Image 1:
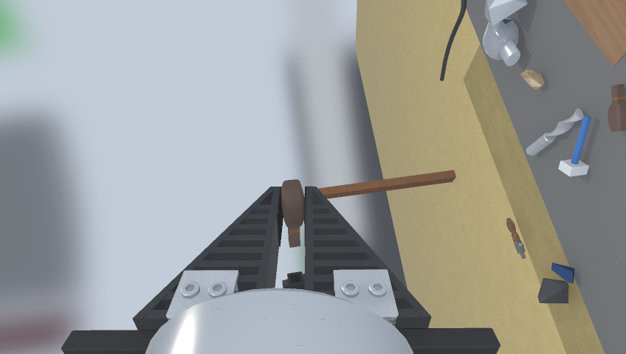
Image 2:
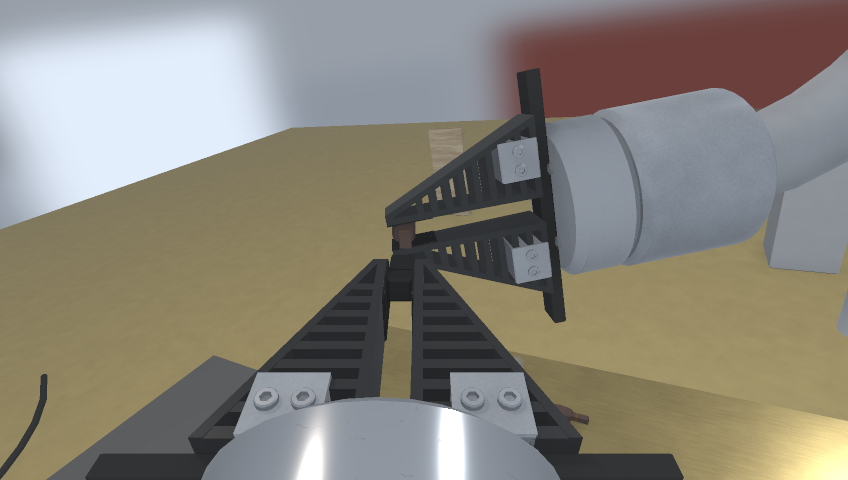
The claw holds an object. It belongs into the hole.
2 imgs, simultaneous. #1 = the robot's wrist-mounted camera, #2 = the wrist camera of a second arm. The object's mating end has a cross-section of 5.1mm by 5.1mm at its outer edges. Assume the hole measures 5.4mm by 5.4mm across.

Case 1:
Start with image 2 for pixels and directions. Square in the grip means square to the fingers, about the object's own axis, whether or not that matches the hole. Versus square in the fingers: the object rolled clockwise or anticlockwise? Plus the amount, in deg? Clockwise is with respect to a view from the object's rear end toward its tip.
anticlockwise, 11°

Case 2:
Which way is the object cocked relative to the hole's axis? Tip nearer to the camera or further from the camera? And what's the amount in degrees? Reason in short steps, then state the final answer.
Tip at (405,242)
30 mm back along its center line: (403,225)
If it were straight, that would be at (407,224)
The difference has a component of 1.2 px further from the camera
At about 1.99 px/mm, that's 1.2 / 1.99 = 0.6 mm
Its rear end leans asin(0.6 / 30) = 1° that way, so its tip points nearer to the camera
So: nearer, 1°

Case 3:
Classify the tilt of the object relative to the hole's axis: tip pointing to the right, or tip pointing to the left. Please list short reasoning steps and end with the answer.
Tip at (405,242)
30 mm back along its center line: (403,225)
If it were straight, that would be at (407,224)
The difference has a component of 4.5 px to the left
At about 2.07 px/mm, that's 4.5 / 2.07 = 2.2 mm
Its rear end leans asin(2.2 / 30) = 4° that way, so its tip points to the right
So: right
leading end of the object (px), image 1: (294,243)
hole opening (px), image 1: (295,278)
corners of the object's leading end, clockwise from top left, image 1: (288,240), (298,239), (300,246), (289,247)
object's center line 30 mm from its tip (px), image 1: (292,192)
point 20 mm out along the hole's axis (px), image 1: (294,252)
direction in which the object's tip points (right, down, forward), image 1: [0.00, 0.84, 0.54]
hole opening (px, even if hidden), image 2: (402,264)
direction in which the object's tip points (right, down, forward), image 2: [0.07, 0.28, -0.96]
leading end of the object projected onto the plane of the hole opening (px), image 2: (402,264)
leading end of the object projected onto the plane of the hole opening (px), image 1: (295,278)
